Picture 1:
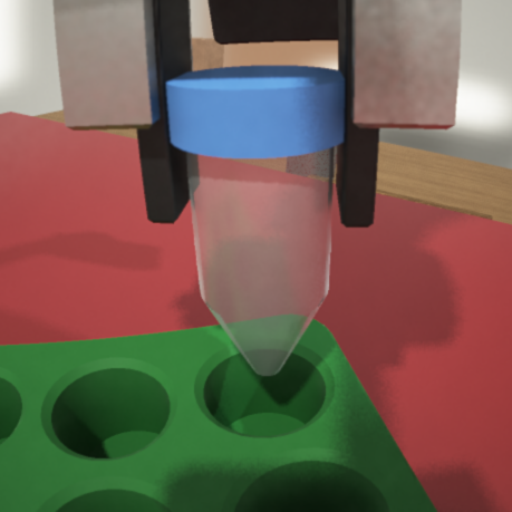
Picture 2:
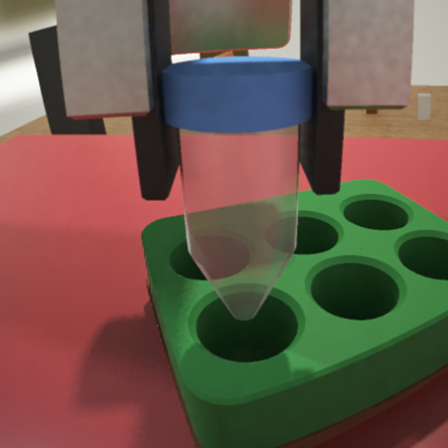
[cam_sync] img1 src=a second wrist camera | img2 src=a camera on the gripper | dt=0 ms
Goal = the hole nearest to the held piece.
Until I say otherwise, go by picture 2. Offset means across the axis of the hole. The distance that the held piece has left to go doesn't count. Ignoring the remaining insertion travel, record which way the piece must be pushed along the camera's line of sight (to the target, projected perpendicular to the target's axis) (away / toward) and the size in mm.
Away, 1.6 mm

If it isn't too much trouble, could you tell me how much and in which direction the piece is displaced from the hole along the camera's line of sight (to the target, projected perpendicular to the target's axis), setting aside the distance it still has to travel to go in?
1.6 mm toward the camera

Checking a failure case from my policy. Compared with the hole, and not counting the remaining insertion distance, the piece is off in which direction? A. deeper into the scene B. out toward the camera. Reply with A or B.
B
